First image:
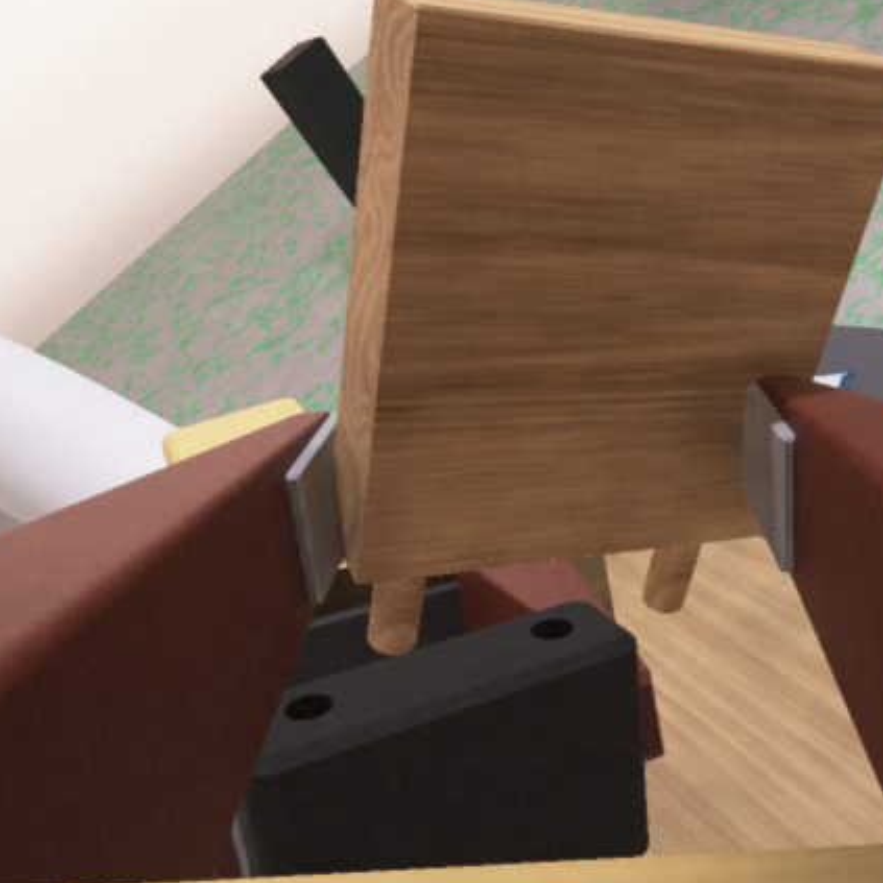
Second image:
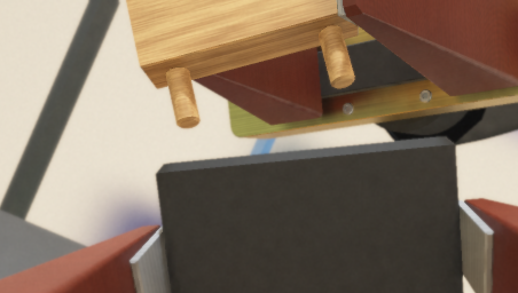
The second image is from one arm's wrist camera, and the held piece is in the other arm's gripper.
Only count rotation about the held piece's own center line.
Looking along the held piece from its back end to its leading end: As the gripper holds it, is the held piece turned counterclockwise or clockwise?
Counterclockwise
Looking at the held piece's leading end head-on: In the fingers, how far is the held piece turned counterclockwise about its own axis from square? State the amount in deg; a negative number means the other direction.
-24.4
